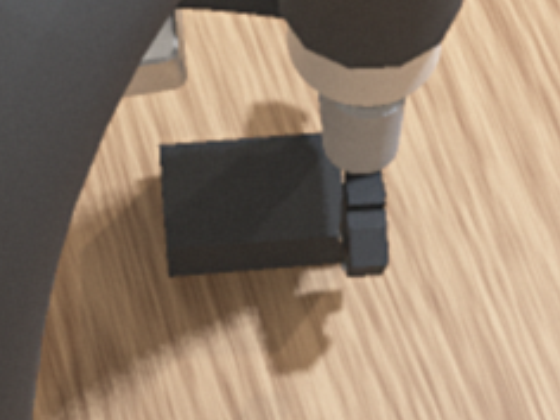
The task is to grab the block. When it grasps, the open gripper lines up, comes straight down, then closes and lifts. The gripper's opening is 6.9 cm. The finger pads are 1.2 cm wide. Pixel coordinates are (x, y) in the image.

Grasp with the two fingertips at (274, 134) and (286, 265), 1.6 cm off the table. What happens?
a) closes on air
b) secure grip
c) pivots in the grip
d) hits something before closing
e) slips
b
